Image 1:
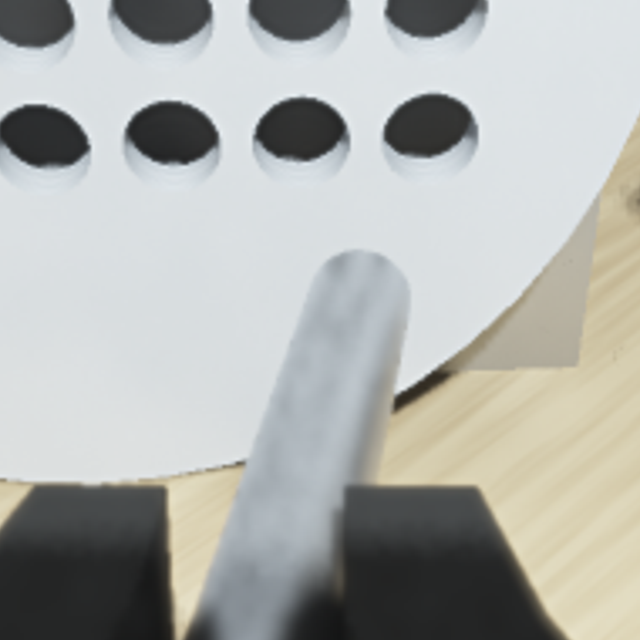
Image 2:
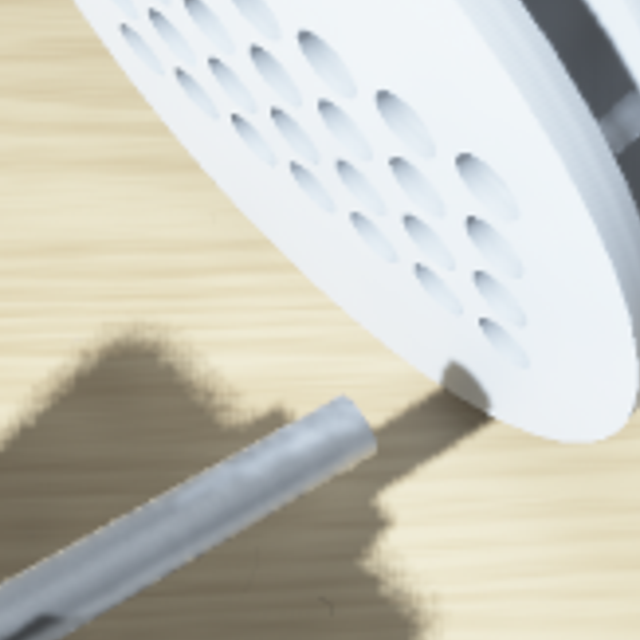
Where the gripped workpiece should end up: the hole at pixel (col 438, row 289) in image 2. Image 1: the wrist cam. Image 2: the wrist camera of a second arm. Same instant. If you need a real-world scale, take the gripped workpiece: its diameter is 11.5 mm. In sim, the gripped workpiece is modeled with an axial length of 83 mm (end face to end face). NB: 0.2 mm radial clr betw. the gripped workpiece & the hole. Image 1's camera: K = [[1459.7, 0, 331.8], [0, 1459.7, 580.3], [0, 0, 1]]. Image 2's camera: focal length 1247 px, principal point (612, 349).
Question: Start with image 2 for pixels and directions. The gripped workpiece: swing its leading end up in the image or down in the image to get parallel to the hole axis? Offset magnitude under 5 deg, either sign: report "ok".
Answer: up
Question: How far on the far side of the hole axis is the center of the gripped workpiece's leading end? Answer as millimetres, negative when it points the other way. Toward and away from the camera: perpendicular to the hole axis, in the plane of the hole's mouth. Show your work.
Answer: Image 2: leading end at (357, 424), hole at (438, 289)
Image 1: leading end at (360, 299), hole at (301, 143)
Let g be the gap along the axis, d the offset away from image 2's camera, and s the offset downward in image 2
s ≈ 7.3 mm
In image 2 it looks 25.5 mm out along the axis: 0.96 g + 0.29 d - 0.01 s = 25.5
In image 1 it looks 17.2 mm out along the axis: 0.45 g + 0.79 d + 0.42 s = 17.2
Solving: g = 25.6 mm, d = 3.3 mm
Answer: +3.3
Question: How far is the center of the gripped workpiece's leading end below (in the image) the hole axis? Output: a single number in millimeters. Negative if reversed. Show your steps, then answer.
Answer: Leading end at (357, 424), hole at (438, 289)
Gap along the axis ≈ 25.6 mm
Pushed straight in, it lands at (463, 324)
Its miss has a component of 42.3 px down in the image
Scale that way ≈ 5.77 px/mm
Offset = 42.3 / 5.77 = 7.3 mm
Answer: +7.3
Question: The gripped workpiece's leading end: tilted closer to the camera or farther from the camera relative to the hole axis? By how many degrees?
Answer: farther, 6 deg
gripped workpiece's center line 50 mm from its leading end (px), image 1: (299, 520)
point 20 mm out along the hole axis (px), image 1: (309, 227)
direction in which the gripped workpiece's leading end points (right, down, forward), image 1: [0.12, -0.53, 0.84]
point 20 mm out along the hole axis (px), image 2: (354, 367)
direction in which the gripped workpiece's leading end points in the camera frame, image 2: [0.76, -0.46, 0.47]
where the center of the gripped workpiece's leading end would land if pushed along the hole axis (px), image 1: (345, 187)
